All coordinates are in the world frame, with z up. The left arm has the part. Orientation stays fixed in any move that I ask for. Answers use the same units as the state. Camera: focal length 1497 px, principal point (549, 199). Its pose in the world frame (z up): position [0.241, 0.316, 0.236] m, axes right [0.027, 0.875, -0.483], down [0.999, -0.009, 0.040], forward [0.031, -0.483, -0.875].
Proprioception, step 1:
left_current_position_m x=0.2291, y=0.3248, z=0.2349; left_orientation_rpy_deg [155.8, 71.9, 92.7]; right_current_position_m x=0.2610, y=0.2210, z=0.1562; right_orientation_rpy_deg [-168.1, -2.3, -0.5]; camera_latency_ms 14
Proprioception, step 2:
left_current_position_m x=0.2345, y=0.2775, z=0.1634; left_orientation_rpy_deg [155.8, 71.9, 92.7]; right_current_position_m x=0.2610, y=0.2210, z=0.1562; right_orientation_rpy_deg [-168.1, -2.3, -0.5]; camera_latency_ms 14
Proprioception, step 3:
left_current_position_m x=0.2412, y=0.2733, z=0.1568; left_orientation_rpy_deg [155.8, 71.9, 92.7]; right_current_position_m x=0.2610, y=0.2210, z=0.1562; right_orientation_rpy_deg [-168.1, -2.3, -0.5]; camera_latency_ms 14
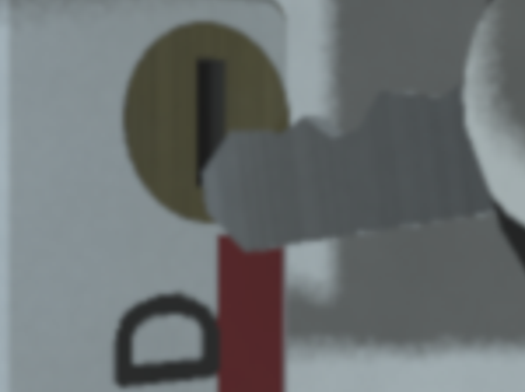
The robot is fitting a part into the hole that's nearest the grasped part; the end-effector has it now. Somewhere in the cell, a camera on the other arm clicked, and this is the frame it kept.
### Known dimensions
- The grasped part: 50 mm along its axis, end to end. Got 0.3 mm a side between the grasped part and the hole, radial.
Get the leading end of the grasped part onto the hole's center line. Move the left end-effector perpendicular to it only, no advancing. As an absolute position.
x=0.2363, y=0.2742, z=0.1527
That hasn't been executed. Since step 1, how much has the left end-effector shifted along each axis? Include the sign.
x=0.0121, y=-0.0515, z=-0.0781
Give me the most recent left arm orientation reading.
[155.8, 71.9, 92.7]
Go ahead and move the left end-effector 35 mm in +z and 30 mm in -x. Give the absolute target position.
x=0.2112, y=0.2733, z=0.1918
